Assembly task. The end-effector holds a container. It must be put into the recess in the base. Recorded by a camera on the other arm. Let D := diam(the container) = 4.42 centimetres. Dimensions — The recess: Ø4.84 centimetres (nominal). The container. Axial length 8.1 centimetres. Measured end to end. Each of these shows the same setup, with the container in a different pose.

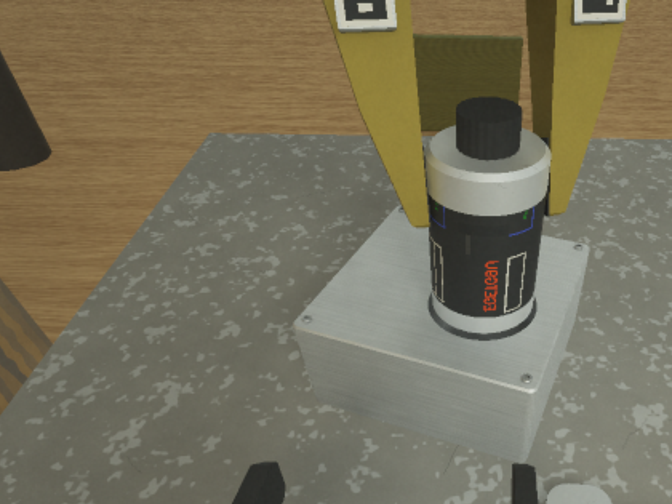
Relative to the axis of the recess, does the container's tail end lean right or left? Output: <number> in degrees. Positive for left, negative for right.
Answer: 0.0

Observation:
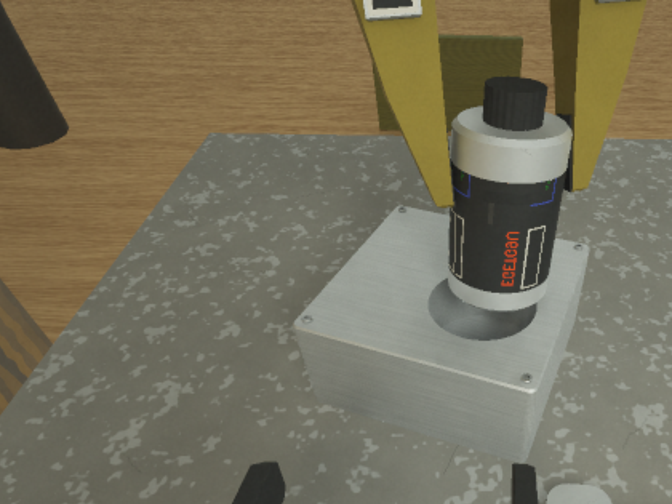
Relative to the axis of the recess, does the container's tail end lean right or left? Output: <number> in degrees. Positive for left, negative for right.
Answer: -1.9

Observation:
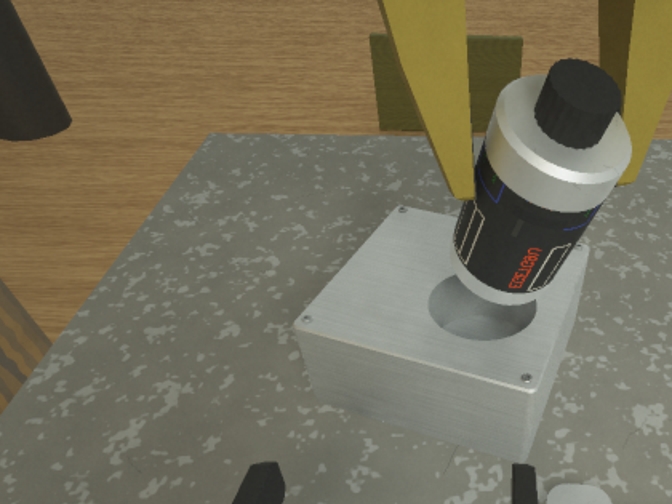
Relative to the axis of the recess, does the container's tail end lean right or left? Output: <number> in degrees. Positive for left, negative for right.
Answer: -14.5

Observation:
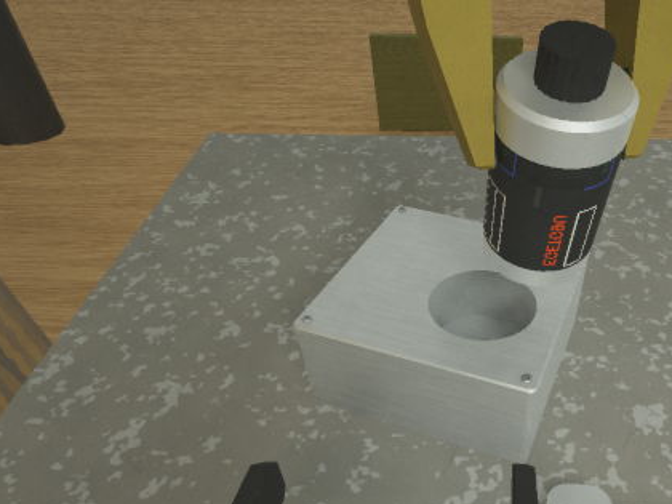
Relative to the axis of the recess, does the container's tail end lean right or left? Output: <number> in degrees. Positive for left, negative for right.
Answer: -3.2

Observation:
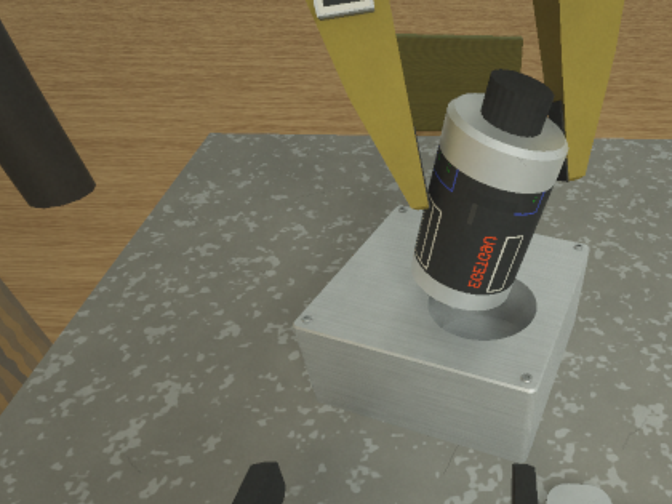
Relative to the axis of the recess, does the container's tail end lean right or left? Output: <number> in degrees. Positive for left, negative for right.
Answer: -15.0

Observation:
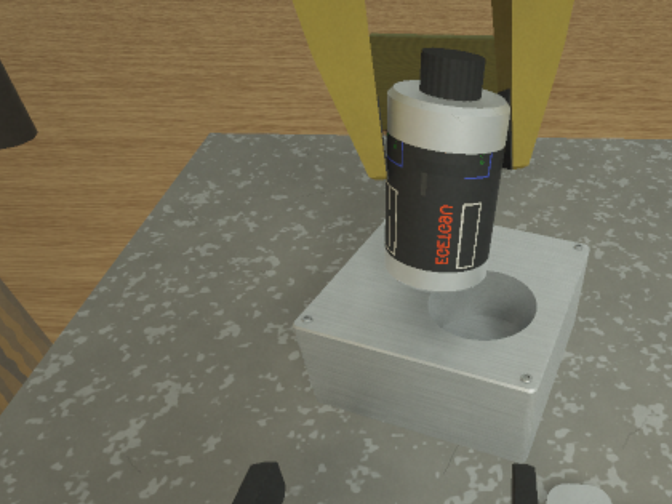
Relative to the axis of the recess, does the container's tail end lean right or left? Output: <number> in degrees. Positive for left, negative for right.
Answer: -6.3

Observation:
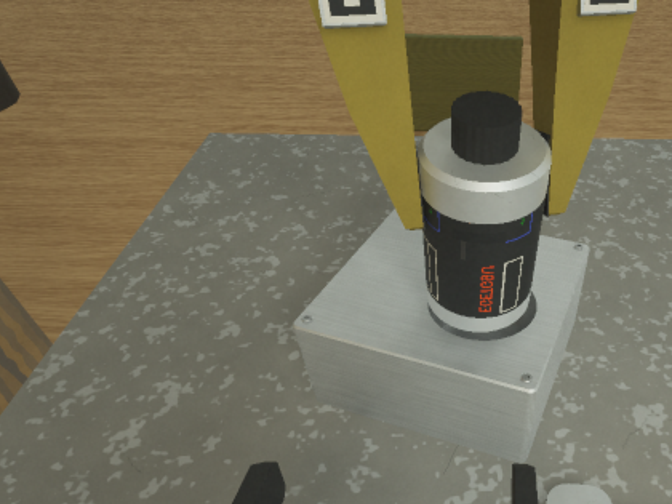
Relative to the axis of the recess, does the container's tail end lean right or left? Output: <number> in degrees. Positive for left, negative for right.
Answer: -0.8

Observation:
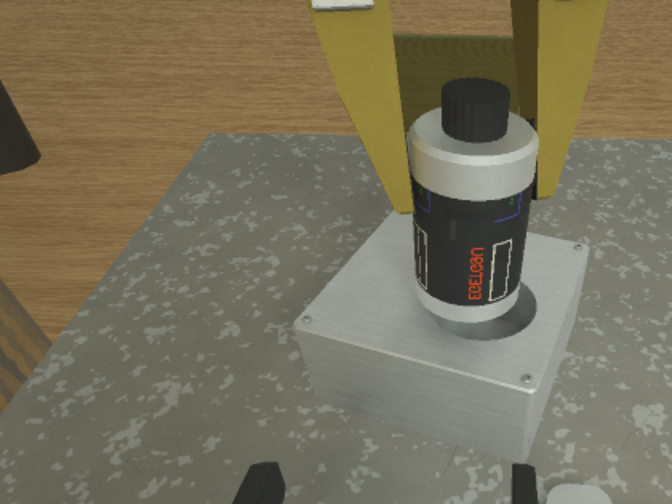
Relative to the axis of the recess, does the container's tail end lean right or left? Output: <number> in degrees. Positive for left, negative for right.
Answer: -1.7
